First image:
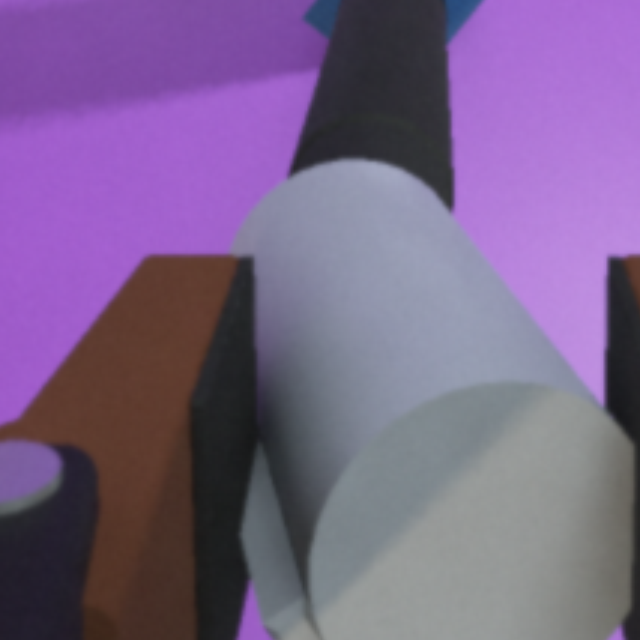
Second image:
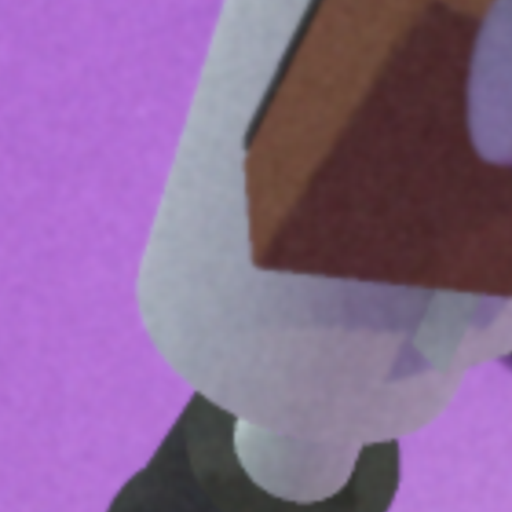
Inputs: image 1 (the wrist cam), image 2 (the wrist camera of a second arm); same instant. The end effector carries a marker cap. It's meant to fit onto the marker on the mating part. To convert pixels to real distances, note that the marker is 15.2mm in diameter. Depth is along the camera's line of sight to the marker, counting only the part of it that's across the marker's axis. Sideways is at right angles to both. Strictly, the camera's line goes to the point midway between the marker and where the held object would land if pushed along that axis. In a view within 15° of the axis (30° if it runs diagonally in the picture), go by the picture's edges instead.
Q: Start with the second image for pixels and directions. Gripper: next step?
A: Tilt the marker cap's back end 7° right and 13° closer to the camera, pivoting on its leading end. Move the marker cap 0.34 cm right and 0.28 cm farther from the camera. Then guide it straight on.
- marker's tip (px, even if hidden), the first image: [355, 308]
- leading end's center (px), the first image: [344, 275]
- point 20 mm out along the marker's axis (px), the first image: [339, 435]
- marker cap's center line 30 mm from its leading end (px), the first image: [452, 483]
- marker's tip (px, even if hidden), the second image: [351, 360]
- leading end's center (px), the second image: [301, 323]
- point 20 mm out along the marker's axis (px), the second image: [486, 154]
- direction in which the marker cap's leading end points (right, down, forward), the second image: [-0.31, 0.69, 0.66]
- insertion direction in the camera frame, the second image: [-0.34, 0.48, 0.81]
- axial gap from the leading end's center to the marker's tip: 0.41 cm
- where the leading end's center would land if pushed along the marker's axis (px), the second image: [278, 361]
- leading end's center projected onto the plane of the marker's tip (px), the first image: [347, 255]
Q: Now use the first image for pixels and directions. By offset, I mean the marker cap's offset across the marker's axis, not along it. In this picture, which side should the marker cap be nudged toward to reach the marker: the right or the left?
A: It should be nudged toward the right.
